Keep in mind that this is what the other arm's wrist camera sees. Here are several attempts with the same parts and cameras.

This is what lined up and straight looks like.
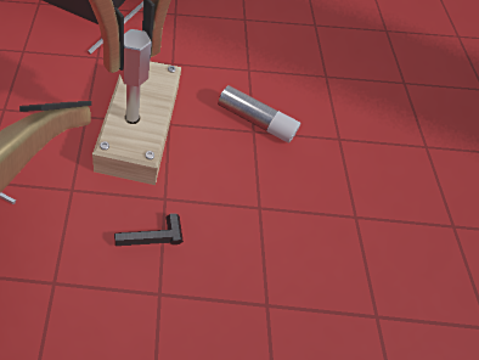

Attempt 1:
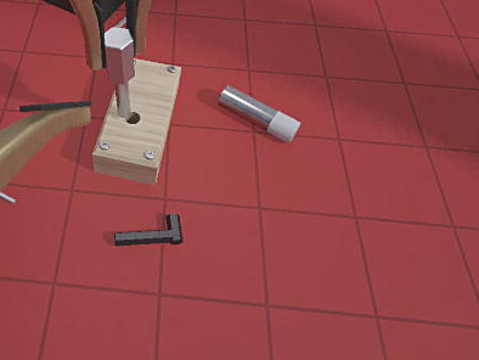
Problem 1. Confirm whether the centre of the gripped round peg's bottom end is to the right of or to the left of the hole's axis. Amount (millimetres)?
left, 4.7 mm

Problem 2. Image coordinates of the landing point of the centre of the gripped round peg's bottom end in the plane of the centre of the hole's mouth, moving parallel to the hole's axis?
(124, 116)

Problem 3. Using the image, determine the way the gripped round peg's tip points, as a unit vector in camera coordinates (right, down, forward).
[0.05, 0.56, 0.83]

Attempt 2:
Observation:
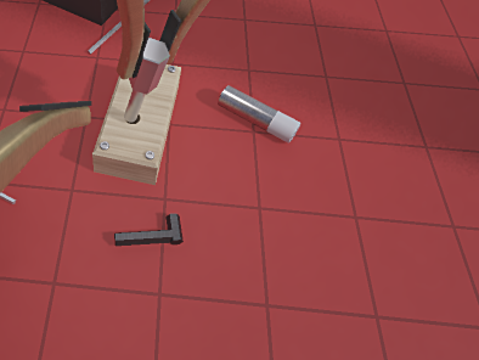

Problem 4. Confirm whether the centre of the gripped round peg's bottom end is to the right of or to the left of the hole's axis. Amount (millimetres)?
left, 1.4 mm

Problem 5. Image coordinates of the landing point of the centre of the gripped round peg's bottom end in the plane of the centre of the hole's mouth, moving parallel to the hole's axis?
(129, 119)

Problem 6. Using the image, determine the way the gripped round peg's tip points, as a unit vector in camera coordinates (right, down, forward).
[-0.18, 0.49, 0.85]

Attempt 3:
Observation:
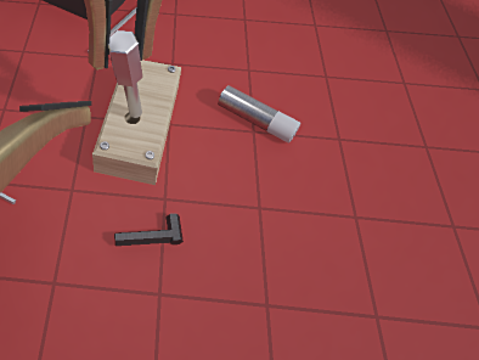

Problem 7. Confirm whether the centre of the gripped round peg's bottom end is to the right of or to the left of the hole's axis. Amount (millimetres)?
right, 1.9 mm

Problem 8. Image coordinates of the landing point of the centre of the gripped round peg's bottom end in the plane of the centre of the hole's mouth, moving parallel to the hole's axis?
(135, 116)

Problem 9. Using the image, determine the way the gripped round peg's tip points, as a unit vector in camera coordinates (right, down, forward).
[0.12, 0.52, 0.84]

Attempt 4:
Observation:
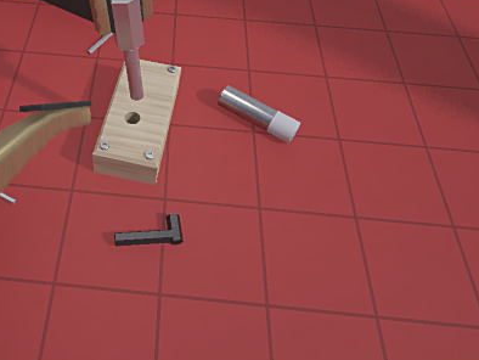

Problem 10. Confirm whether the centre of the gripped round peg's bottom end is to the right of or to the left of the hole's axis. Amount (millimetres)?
right, 2.2 mm

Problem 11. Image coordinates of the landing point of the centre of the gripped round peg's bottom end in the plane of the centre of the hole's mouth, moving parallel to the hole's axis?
(136, 116)

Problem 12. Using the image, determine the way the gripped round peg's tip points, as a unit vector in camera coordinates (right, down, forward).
[0.12, 0.74, 0.67]

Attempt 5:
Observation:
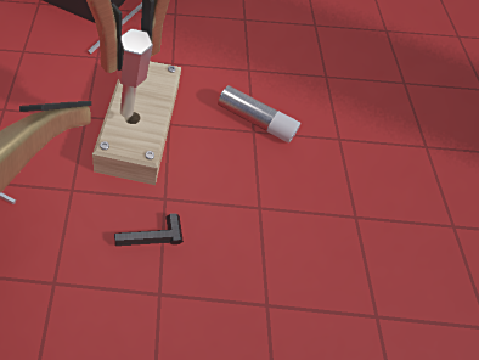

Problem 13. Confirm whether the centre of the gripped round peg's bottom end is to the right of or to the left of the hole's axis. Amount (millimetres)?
left, 3.6 mm

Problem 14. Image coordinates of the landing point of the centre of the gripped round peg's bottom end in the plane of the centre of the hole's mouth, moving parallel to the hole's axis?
(126, 122)

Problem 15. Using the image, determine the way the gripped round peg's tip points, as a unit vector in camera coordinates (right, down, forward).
[-0.08, 0.50, 0.86]

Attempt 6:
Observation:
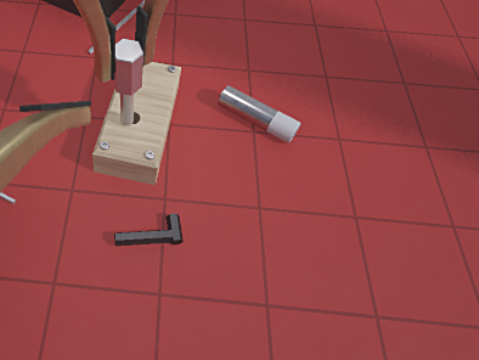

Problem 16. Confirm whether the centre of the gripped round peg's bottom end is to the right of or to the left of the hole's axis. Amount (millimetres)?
left, 3.1 mm

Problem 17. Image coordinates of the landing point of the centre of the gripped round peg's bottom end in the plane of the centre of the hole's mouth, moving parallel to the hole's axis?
(126, 122)

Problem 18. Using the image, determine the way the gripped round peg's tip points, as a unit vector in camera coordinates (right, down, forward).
[-0.01, 0.53, 0.85]

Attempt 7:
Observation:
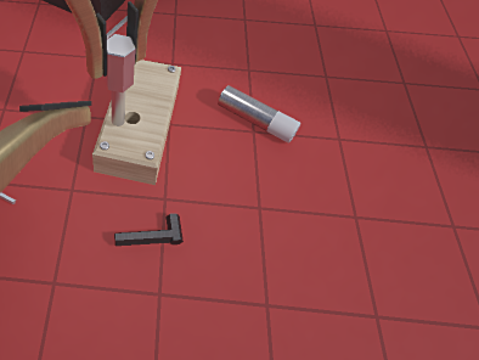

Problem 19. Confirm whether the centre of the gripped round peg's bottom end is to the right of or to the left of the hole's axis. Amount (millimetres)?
left, 8.2 mm

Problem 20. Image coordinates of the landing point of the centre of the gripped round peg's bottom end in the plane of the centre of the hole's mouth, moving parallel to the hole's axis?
(118, 124)

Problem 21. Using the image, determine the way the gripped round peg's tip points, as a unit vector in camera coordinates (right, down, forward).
[-0.03, 0.57, 0.82]
